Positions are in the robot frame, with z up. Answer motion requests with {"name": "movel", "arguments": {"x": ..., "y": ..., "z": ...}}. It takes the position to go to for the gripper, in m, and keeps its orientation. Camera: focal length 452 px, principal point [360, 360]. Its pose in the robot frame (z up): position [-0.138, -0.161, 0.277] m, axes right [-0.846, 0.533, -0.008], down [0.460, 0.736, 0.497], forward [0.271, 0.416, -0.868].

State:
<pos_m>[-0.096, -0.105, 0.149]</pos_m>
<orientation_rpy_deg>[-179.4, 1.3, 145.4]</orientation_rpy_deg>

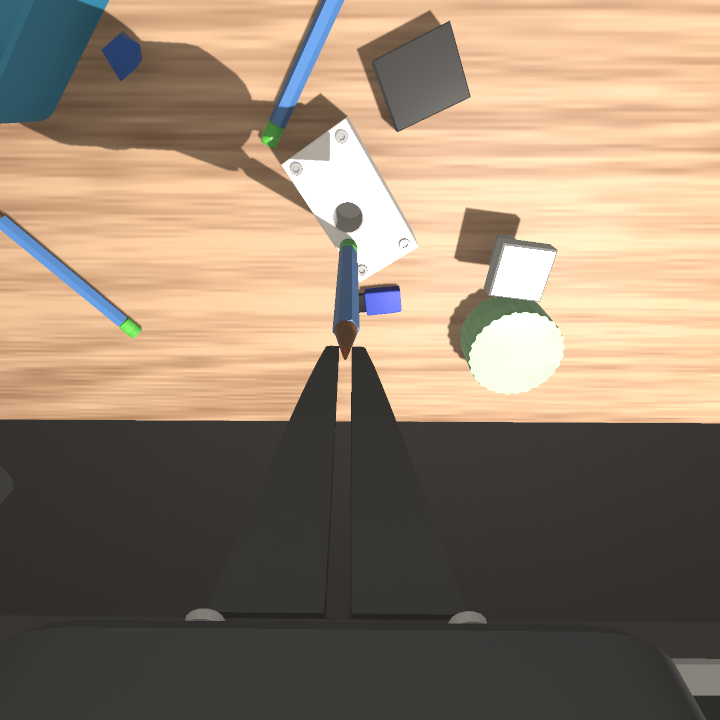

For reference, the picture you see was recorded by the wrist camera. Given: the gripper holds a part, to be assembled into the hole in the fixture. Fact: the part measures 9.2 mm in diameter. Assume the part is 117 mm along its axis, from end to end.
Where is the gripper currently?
[-0.096, -0.105, 0.149]
